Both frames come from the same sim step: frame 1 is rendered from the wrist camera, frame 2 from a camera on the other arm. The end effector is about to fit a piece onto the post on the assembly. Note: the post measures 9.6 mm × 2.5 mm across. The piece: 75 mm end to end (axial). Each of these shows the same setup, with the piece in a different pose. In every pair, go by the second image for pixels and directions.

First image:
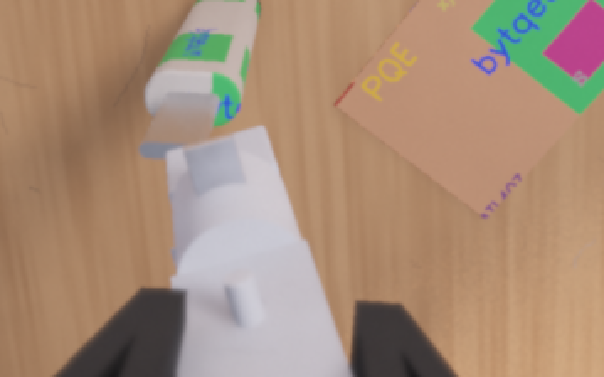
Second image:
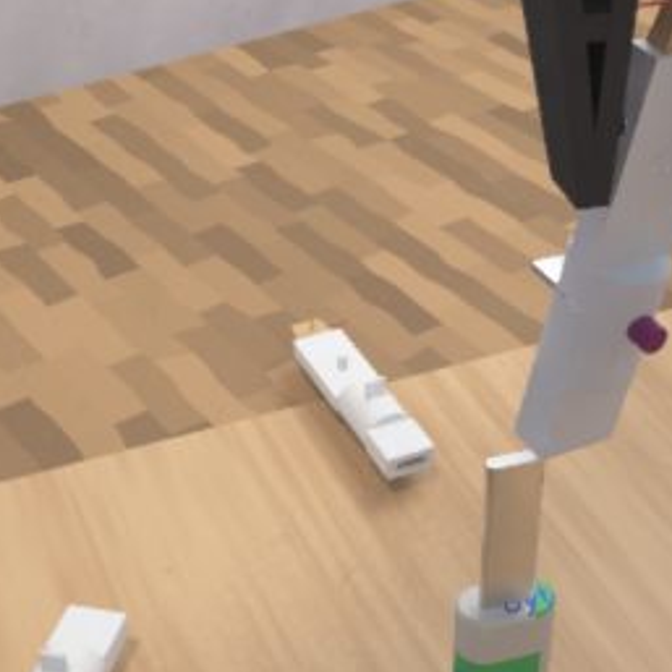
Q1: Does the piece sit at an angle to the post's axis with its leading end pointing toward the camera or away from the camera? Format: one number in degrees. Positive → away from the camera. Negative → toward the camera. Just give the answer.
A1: 0
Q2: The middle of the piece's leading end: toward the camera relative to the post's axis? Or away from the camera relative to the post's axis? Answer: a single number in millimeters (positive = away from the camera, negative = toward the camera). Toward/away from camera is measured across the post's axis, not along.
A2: +3.0
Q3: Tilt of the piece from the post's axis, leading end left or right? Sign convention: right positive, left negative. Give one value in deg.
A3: -10
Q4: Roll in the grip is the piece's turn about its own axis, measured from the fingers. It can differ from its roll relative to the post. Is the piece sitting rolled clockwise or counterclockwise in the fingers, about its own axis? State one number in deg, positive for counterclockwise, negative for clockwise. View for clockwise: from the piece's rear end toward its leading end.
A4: +17
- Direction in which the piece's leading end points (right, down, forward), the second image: [-0.20, 0.79, 0.58]

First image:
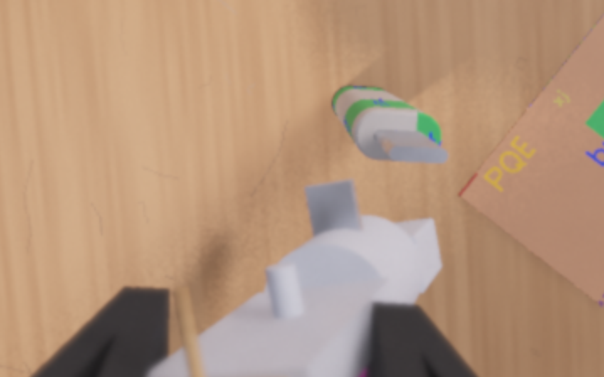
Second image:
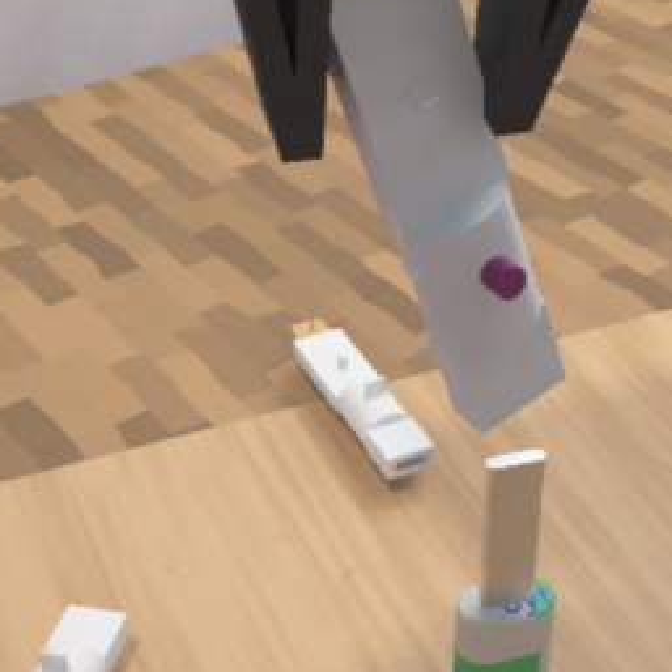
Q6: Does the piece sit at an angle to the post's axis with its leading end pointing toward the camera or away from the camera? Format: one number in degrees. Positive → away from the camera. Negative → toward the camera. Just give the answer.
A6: +8
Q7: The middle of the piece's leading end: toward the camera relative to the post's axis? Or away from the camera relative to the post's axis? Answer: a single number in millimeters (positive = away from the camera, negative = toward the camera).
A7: -13.1
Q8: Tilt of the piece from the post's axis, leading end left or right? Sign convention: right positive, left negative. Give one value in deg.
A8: +16
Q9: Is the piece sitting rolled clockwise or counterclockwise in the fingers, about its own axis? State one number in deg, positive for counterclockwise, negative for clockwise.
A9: +14
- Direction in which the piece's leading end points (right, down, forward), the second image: [0.25, 0.73, 0.64]

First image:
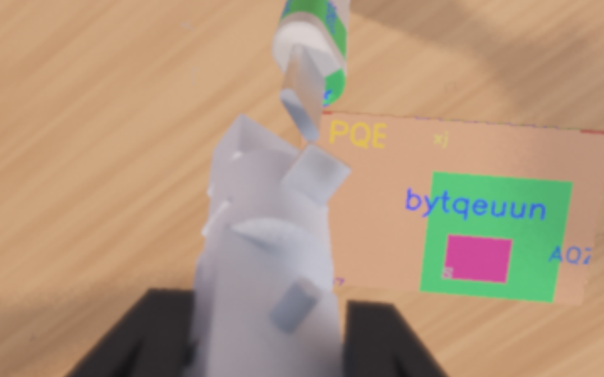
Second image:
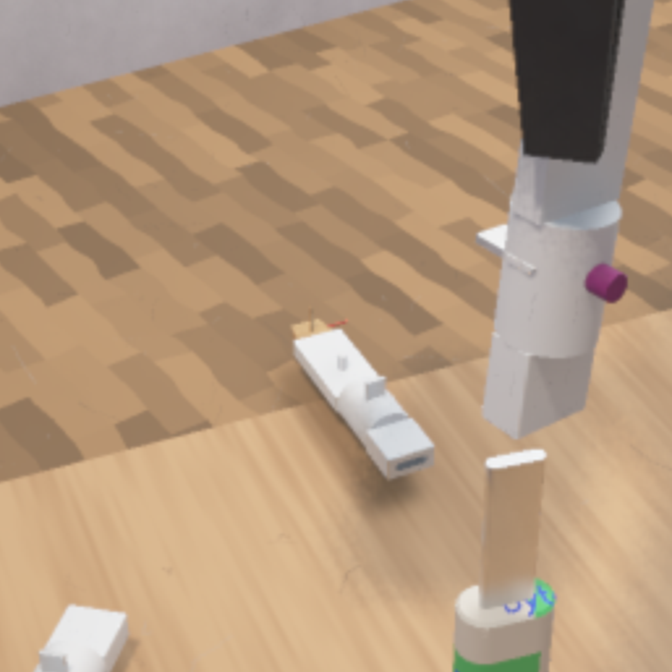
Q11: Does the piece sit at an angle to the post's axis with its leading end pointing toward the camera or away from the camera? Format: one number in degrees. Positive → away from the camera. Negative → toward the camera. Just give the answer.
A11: -4
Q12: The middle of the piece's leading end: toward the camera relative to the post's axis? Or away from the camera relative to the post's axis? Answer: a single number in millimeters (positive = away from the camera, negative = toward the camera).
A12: -4.1
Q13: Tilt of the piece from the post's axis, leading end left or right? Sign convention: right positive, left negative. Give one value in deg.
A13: -4
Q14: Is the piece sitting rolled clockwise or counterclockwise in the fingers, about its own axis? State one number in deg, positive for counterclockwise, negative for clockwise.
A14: -32
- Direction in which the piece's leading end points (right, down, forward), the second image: [-0.10, 0.85, 0.51]

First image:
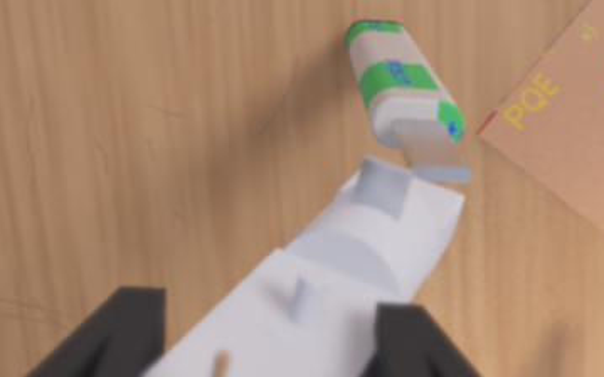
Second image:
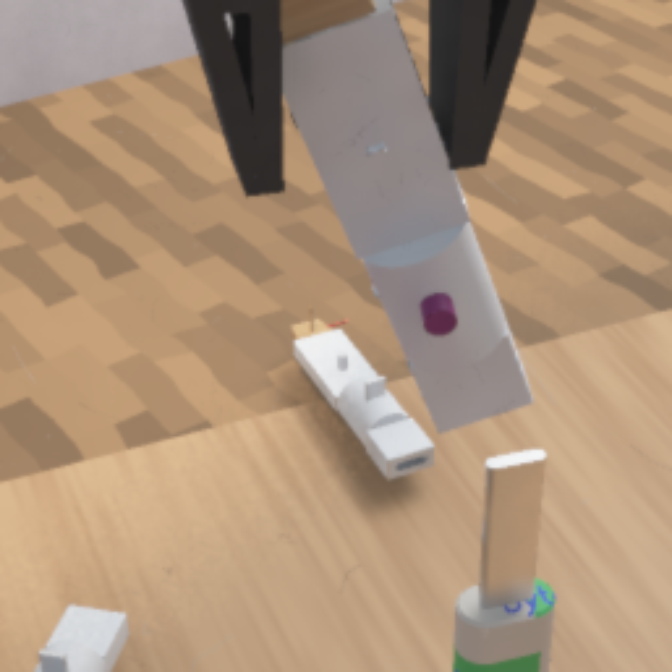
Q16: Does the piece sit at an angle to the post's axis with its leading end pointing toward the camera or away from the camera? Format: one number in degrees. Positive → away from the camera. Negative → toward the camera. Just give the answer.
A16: +9
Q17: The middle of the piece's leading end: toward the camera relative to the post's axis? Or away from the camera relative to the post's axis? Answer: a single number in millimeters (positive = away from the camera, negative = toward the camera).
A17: -2.8
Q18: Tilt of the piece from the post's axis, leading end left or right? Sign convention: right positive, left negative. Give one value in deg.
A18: +18
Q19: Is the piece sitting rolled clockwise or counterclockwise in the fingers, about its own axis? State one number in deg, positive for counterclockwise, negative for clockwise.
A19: -10
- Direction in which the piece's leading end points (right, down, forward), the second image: [0.29, 0.70, 0.65]
